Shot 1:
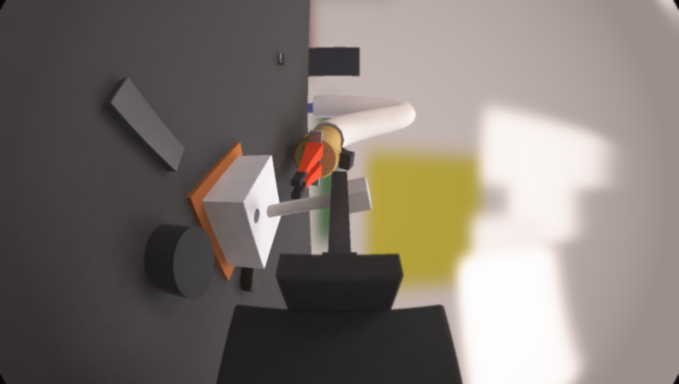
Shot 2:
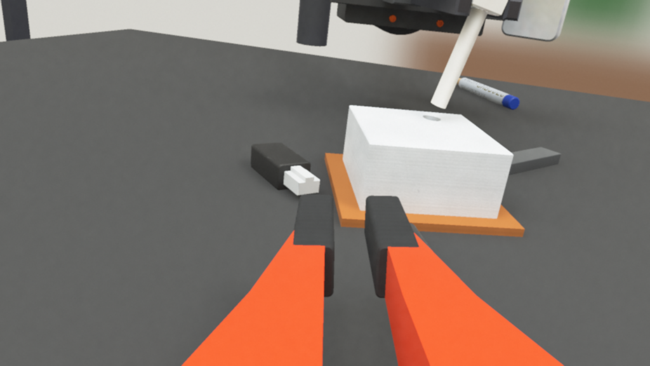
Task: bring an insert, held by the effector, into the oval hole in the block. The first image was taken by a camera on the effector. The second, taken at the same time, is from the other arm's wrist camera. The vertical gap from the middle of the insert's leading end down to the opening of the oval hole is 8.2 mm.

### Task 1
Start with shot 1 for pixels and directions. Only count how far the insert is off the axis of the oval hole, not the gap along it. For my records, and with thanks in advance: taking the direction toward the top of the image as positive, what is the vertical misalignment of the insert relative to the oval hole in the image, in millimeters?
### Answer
+3.5 mm

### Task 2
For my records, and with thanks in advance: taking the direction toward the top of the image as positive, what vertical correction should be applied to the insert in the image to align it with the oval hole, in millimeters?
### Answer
-3.5 mm

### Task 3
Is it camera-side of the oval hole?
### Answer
No.

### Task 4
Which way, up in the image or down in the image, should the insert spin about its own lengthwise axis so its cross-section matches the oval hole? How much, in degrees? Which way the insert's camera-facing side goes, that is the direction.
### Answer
2° up

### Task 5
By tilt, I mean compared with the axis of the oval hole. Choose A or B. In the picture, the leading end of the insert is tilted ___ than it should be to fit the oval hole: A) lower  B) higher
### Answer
A

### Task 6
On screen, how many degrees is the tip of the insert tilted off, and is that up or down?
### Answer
10°, down

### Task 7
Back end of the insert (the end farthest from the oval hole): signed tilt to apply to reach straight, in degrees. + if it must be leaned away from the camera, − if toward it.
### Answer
8°

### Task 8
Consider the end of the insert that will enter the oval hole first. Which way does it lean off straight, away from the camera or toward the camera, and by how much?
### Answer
Away from the camera, 8°
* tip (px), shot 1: [269, 211]
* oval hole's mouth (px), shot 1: [256, 215]
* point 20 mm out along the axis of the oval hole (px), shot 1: [283, 216]
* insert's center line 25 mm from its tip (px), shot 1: [301, 205]
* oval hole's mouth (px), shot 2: [431, 117]
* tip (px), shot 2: [438, 105]
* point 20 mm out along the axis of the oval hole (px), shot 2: [438, 80]
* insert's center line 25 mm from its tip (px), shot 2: [458, 58]
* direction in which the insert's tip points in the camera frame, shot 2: [-0.33, 0.88, 0.34]
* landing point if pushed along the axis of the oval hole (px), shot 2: [435, 120]
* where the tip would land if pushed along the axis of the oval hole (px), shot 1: [258, 210]

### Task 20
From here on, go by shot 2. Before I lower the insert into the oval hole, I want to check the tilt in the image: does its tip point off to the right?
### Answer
No

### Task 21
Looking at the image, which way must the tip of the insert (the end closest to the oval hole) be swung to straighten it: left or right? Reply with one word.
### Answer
right
